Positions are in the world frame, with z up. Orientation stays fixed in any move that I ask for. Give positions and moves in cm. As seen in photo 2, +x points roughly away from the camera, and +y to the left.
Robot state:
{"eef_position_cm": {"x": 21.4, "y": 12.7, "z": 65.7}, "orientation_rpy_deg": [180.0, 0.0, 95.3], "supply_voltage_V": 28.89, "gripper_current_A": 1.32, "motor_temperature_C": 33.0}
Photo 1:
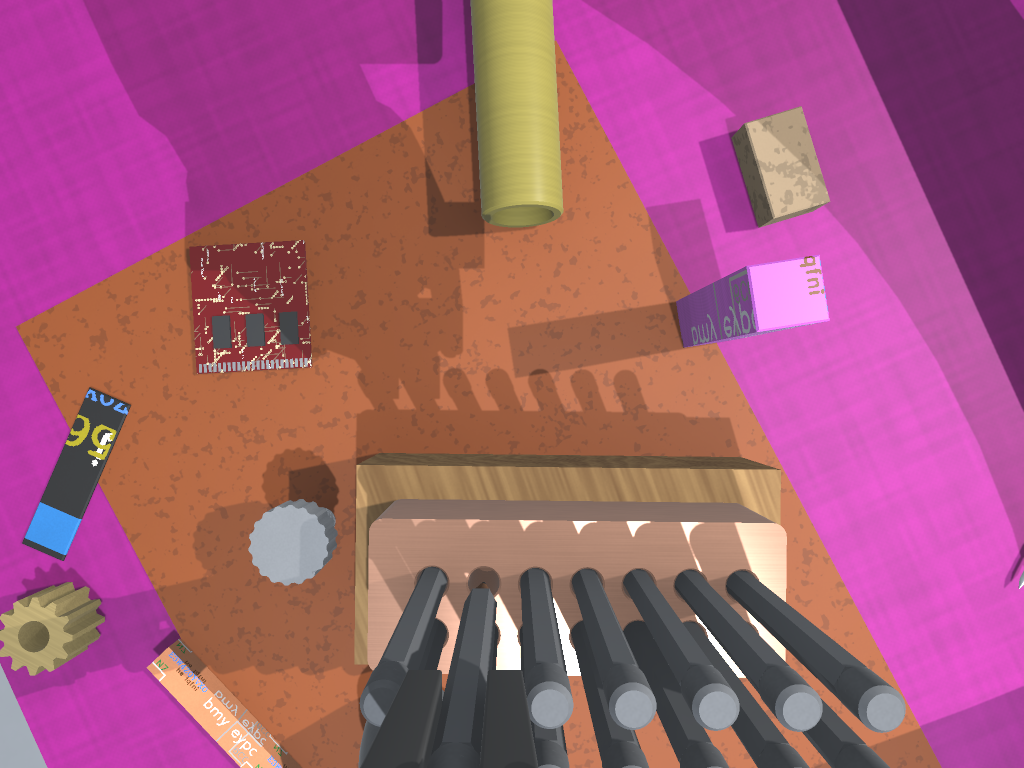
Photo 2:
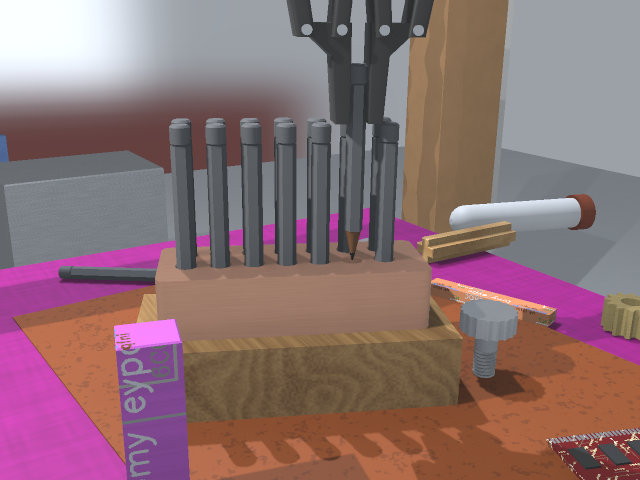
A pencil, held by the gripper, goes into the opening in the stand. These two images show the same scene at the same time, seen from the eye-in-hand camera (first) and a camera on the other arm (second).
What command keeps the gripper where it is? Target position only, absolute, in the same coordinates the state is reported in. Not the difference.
{"x": 21.4, "y": 12.7, "z": 65.7}

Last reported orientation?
[180.0, 0.0, 95.3]
